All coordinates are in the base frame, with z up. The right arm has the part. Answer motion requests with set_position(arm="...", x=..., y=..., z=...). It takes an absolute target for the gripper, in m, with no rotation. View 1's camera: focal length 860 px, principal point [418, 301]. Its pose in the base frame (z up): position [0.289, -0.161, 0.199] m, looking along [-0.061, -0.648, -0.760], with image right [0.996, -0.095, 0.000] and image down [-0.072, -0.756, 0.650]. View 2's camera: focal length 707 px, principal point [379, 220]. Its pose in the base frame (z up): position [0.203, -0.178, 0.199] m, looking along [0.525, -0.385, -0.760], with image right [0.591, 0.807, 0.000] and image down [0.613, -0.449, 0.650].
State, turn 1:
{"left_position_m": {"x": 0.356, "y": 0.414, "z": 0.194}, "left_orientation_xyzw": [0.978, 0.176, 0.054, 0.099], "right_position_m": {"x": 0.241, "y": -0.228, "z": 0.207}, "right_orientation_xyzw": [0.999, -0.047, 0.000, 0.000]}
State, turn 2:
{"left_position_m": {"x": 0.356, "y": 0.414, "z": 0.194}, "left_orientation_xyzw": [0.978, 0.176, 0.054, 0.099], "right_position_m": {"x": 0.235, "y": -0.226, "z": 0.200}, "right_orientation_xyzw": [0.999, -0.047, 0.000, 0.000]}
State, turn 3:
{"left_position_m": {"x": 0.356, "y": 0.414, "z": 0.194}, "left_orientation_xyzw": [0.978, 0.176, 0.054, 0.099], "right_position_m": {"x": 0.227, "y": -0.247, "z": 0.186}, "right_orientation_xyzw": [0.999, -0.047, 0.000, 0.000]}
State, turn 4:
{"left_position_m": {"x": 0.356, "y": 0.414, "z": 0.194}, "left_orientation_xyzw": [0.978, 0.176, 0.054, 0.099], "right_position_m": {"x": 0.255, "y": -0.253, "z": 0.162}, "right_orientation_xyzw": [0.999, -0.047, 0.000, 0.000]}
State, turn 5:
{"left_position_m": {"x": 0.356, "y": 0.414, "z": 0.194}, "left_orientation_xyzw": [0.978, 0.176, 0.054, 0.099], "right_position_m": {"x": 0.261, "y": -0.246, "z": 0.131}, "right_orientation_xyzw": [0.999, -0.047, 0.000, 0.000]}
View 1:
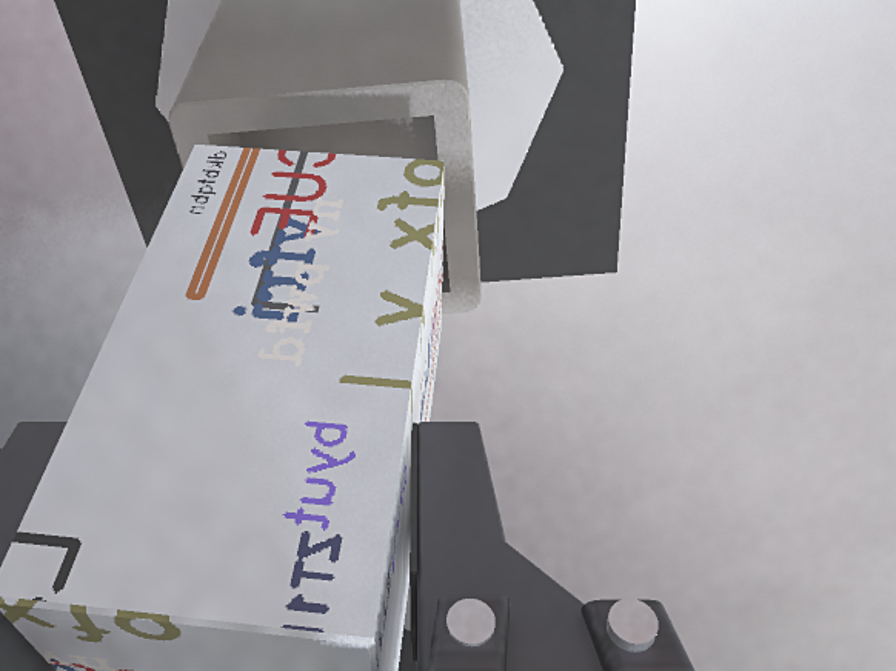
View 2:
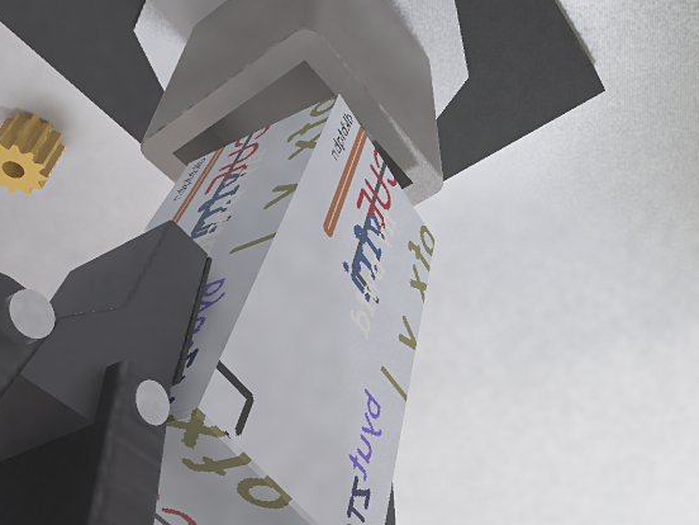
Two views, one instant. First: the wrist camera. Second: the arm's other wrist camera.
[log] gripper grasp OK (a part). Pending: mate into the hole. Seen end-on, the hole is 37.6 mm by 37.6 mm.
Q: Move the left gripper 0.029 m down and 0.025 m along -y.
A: set_position(arm="left", x=0.356, y=0.389, z=0.165)

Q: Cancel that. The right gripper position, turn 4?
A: {"x": 0.255, "y": -0.253, "z": 0.162}

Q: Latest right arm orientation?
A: [0.999, -0.047, 0.000, 0.000]
